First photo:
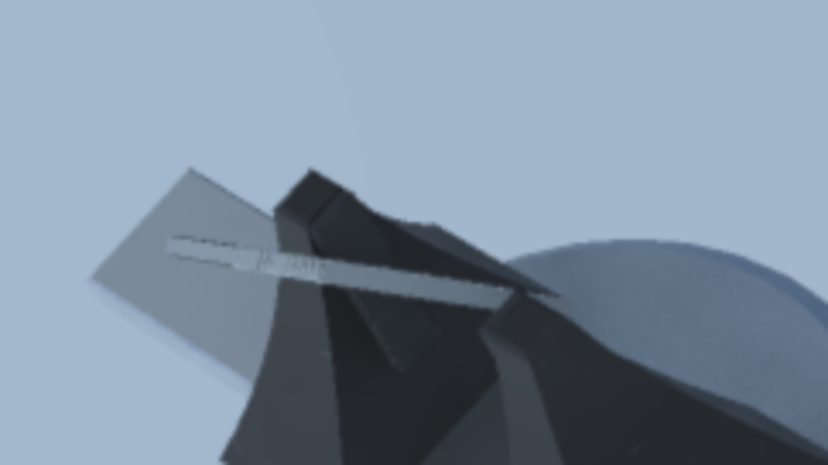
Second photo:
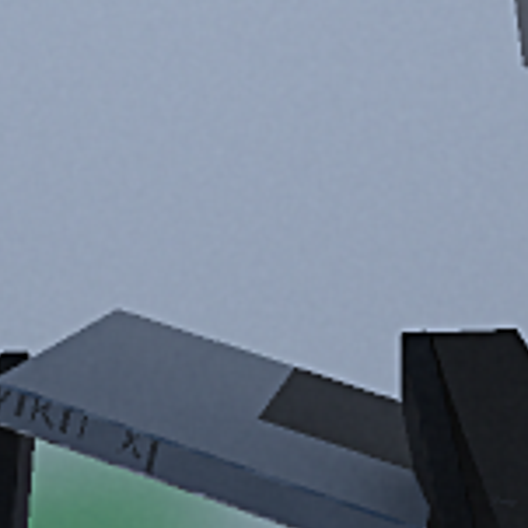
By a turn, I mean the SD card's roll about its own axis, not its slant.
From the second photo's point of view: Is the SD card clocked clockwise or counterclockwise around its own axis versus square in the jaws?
clockwise
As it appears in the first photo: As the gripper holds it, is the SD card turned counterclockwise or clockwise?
counterclockwise
